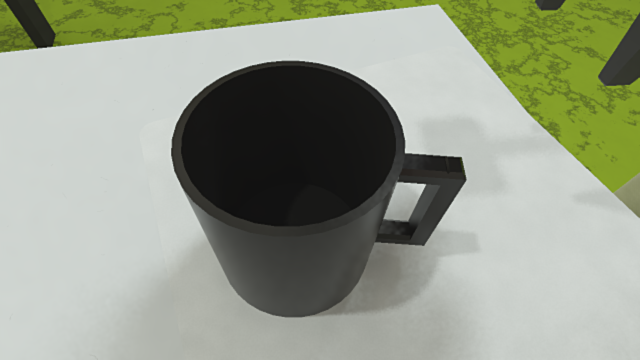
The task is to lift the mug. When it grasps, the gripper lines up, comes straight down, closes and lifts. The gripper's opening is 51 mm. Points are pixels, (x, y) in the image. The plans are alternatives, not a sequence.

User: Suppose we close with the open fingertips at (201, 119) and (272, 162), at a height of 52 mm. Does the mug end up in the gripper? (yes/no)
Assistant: yes

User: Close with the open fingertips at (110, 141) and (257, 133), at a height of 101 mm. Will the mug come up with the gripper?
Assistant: No.

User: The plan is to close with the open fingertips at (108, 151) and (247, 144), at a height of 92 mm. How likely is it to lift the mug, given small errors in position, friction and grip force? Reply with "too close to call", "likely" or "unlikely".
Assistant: too close to call

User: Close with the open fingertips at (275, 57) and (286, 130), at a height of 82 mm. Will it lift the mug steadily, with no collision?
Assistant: Yes

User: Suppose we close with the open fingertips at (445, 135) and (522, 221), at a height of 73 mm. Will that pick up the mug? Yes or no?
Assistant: No

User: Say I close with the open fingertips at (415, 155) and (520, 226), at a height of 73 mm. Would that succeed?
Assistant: No
